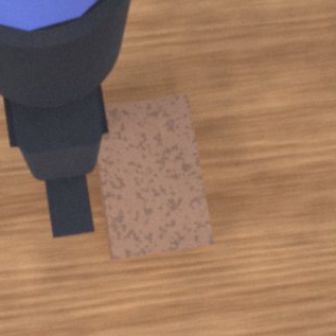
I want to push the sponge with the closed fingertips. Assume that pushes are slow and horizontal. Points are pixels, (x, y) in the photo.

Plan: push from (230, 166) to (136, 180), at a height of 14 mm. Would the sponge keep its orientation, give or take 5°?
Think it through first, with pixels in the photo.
In the photo, it goes mostly left.
The center of mass is at (148, 179).
The push's line passes through the center of mass.
Pushing left, through the center of mass, slides it with almost no turn.
Answer: Yes.
